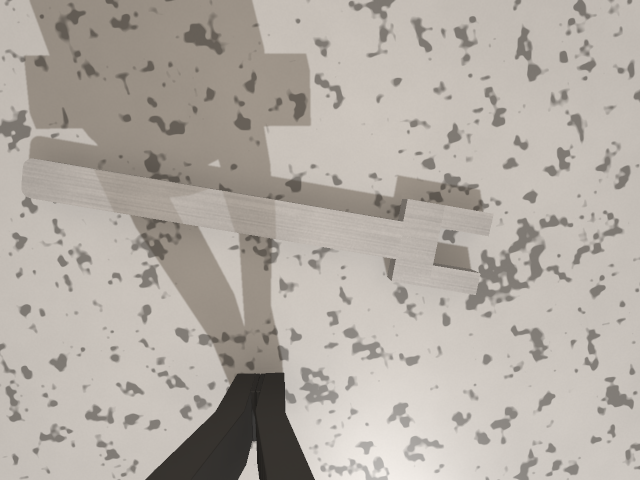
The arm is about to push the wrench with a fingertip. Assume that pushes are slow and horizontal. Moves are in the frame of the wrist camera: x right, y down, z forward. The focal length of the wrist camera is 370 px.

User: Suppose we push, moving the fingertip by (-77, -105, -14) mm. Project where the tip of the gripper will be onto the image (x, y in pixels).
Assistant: (52, 134)

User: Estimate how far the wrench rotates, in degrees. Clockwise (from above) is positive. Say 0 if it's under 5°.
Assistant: 16
